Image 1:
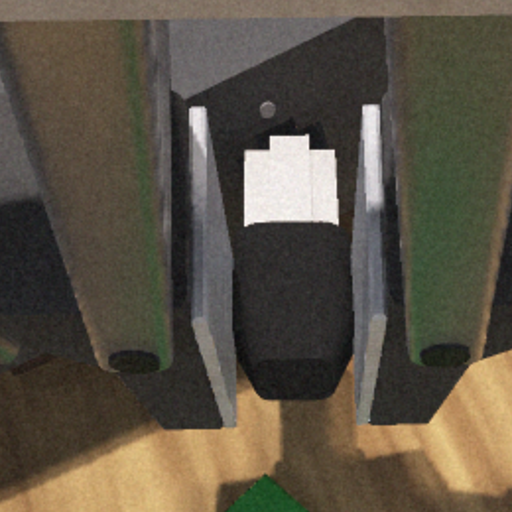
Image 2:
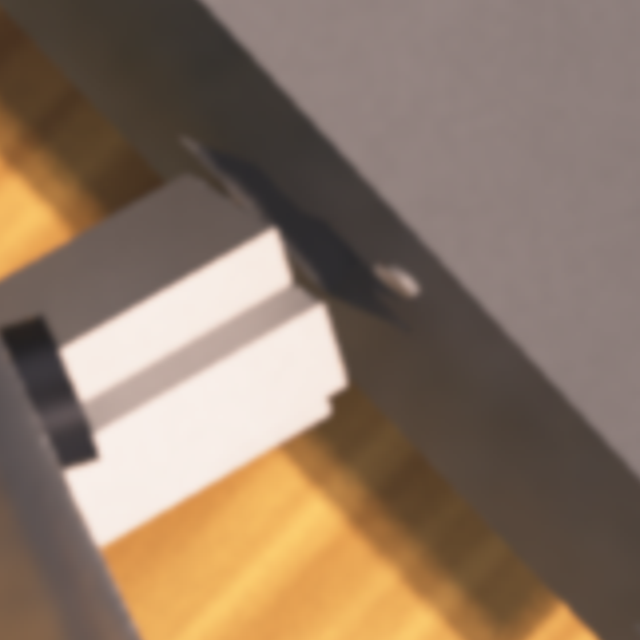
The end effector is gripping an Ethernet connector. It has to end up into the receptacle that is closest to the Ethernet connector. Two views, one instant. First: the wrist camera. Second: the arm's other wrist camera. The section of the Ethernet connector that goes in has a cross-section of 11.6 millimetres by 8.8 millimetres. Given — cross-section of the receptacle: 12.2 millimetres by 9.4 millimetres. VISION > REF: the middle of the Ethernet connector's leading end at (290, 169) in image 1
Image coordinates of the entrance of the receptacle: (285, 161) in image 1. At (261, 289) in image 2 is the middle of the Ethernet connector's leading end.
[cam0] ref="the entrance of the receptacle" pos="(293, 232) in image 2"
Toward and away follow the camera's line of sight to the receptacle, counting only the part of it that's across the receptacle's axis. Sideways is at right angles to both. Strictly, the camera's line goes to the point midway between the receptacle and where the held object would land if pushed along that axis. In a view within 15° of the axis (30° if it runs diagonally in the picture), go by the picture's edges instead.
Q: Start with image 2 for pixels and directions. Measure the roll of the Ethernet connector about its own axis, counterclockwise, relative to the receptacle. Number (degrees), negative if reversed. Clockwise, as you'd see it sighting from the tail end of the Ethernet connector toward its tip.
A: -14.4
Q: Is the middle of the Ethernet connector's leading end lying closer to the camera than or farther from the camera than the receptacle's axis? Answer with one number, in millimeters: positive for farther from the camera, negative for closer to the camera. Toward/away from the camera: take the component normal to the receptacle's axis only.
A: -1.4
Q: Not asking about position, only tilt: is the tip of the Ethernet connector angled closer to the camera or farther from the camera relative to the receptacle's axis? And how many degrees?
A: 10.6° farther
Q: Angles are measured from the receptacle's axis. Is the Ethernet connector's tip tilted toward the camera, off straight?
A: No.
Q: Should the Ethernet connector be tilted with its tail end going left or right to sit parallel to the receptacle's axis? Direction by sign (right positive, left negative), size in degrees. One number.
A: 14.5
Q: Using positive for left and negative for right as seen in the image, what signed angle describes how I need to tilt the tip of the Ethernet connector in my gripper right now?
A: 14.5°
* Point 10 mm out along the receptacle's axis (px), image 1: (309, 209)
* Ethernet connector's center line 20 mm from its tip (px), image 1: (293, 286)
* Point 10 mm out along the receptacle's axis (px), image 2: (157, 373)
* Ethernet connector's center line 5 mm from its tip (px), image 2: (177, 338)
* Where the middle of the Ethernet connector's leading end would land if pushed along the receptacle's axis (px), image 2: (310, 239)
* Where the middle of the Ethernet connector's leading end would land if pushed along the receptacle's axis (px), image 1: (282, 152)
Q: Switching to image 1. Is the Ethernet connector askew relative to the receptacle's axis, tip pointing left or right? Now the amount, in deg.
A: 17.7° right
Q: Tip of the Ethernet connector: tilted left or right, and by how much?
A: Right by 17.7°
